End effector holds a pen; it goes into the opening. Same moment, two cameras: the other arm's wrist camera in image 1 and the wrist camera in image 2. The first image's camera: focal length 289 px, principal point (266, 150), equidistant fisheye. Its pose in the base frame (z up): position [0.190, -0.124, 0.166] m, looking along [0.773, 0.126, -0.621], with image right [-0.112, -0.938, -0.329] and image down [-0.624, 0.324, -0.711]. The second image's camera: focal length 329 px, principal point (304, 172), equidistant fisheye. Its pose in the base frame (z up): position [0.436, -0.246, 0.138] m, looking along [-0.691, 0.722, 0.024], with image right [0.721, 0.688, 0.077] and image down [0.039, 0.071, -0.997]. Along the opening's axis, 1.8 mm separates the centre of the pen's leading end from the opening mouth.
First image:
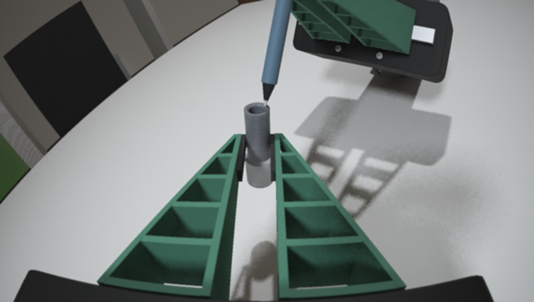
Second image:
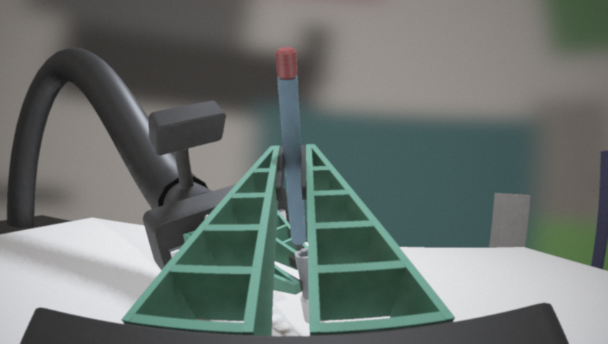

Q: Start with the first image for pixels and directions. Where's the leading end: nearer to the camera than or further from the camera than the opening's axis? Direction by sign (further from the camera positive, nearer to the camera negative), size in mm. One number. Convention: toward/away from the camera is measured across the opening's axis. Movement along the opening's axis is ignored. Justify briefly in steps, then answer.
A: The first image: leading end at (264, 106), opening at (256, 108)
The second image: leading end at (299, 252), opening at (305, 252)
Let g be the gap along the axis, d the offset away from the first image's camera, and s the offset to the right in the first image
s ≈ 3.9 mm
In the first image it looks 1.1 mm out along the axis: 0.86 g + 0.51 d - 0.01 s = 1.1
In the second image it looks 0.8 mm out along the axis: 0.9 g - 0.34 d - 0.27 s = 0.8
Solving: g = 1.8 mm, d = -0.8 mm
Answer: -0.8
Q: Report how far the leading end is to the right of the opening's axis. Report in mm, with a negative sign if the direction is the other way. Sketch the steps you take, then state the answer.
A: Leading end at (264, 106), opening at (256, 108)
Gap along the axis ≈ 1.8 mm
Pushed straight in, it lands at (265, 109)
Its miss has a component of 8.2 px to the right
Scale that way ≈ 2.08 px/mm
Offset = 8.2 / 2.08 = 3.9 mm
Answer: +3.9
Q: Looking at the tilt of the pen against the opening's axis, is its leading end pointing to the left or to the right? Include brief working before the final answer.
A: Leading end at (264, 106)
30 mm back along its center line: (276, 44)
If it were straight, that would be at (263, 46)
The difference has a component of 14.3 px to the right
At about 2.25 px/mm, that's 14.3 / 2.25 = 6.4 mm
Its tail end leans asin(6.4 / 30) = 12° that way, so its leading end points to the left
Answer: left
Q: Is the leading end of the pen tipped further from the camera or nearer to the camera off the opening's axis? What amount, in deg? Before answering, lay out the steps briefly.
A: If it were straight, the pen would be seen about 60° from end-on
It's seen about 82° from end-on
Its tail end leans 82 - 60 = 22° further from the camera, so its leading end points nearer to the camera
Answer: nearer, 22°
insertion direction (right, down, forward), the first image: [0.02, 0.78, 0.63]
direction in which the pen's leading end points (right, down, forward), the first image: [-0.18, 0.94, 0.28]
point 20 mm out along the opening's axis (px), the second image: (300, 220)
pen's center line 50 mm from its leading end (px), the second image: (294, 183)
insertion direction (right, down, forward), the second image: [0.14, 0.97, 0.20]
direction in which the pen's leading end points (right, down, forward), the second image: [0.04, 0.81, 0.59]
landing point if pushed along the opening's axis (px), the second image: (299, 255)
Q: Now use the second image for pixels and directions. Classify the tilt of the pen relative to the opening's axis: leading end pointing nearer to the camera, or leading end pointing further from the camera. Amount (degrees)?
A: further, 25°
